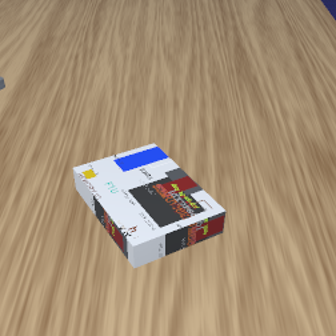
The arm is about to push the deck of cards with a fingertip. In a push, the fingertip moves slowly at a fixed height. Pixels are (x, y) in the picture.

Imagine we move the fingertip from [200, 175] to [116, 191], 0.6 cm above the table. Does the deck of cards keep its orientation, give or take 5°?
No.

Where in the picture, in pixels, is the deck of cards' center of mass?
[145, 199]

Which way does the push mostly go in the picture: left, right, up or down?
left
